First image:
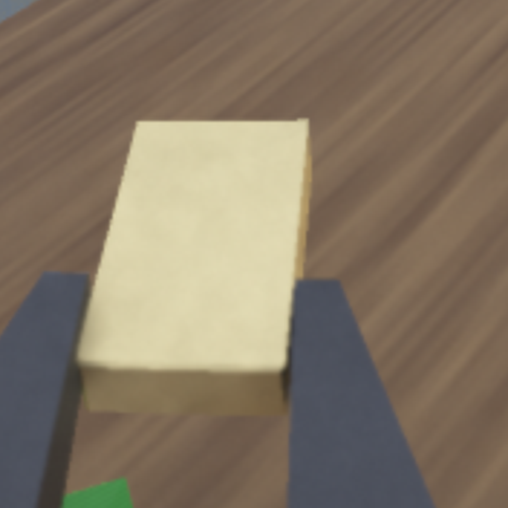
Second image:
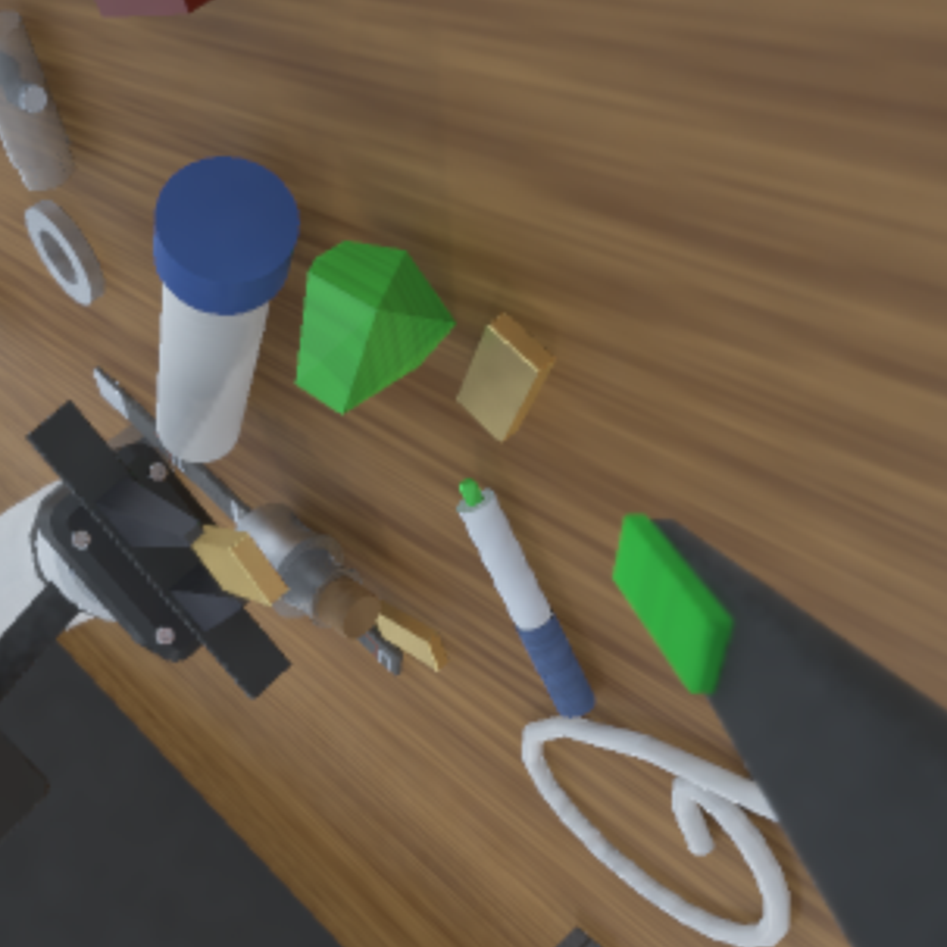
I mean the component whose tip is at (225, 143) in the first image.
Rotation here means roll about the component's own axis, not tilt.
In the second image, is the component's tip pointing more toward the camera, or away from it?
toward

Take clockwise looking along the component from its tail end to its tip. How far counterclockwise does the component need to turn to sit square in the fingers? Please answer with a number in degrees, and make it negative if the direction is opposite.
-3
